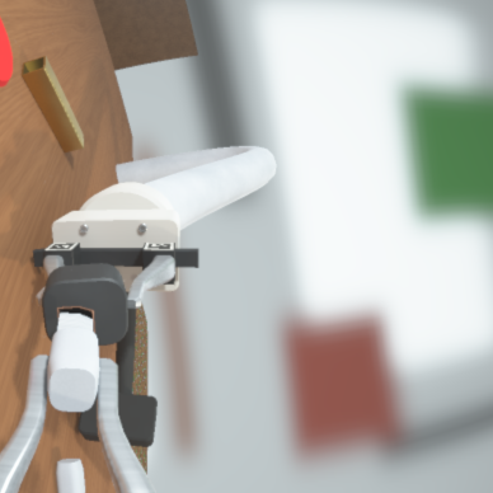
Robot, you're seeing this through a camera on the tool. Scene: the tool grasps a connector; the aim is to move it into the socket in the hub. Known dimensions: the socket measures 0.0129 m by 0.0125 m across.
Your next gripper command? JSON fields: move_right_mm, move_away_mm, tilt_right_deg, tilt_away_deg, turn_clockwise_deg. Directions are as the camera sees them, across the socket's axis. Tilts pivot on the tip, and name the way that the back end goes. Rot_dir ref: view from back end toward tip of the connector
{"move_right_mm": 0.2, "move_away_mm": 0.1, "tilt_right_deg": 0, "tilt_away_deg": 0, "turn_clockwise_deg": -7}
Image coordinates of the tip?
(75, 328)
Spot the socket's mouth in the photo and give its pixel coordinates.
(76, 323)
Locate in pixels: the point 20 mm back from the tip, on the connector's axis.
(74, 355)
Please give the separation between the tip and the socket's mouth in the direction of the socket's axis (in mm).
5.3
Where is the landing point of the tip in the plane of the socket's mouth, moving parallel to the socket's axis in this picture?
(75, 322)
